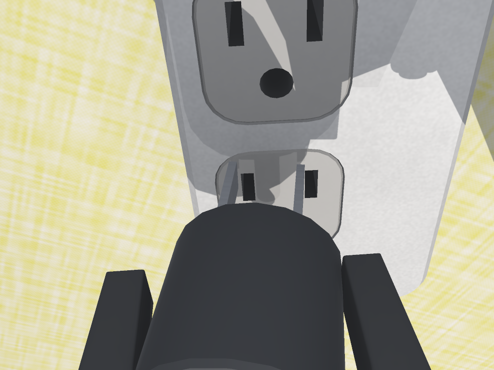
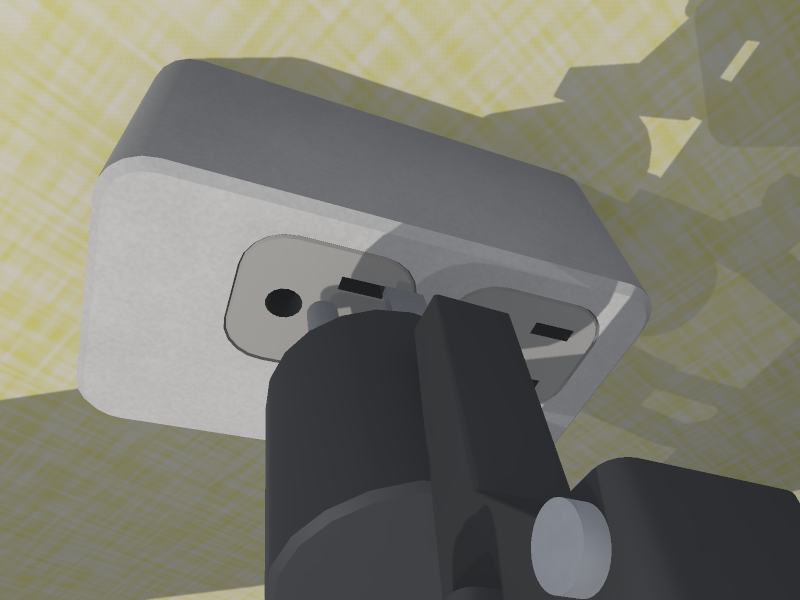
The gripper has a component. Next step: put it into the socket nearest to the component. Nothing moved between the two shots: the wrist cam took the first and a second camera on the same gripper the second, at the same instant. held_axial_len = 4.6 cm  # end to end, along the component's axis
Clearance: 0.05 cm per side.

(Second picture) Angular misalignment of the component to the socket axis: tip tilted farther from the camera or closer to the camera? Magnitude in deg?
6 degrees farther

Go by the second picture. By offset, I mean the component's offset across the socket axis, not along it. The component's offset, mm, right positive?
6.0 mm

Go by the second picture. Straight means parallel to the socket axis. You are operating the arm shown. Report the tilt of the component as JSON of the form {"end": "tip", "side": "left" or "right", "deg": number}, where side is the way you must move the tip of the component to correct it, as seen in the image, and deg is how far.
{"end": "tip", "side": "right", "deg": 4}

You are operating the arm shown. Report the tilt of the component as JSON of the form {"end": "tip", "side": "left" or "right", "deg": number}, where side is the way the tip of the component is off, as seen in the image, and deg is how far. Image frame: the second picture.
{"end": "tip", "side": "left", "deg": 4}

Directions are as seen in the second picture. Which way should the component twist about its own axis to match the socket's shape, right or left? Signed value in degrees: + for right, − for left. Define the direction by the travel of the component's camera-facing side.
-1

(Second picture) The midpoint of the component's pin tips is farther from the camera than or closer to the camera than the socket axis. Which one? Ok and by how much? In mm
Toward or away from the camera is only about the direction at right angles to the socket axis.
0.7 mm closer

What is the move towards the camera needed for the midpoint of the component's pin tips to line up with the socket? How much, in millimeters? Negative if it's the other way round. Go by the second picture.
-0.7
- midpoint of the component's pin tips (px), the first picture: (267, 195)
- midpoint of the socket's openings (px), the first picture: (280, 204)
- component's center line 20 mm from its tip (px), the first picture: (256, 272)
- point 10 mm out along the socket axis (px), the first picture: (282, 239)
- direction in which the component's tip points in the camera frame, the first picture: [0.12, -0.62, 0.77]
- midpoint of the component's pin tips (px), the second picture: (358, 319)
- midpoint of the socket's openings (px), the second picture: (319, 311)
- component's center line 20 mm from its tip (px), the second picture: (375, 405)
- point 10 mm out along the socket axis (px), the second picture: (319, 354)
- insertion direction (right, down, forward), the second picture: [-0.09, -0.63, 0.77]
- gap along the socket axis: 3.2 mm
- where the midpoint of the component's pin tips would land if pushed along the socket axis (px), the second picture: (357, 306)
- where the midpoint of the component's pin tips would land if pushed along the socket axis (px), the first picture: (266, 185)

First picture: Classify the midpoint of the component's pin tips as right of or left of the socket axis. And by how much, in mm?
2.5 mm left

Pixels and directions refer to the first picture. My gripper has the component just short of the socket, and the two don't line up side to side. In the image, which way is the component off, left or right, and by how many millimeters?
Left, 2.5 mm

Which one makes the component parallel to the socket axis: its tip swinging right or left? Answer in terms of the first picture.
left
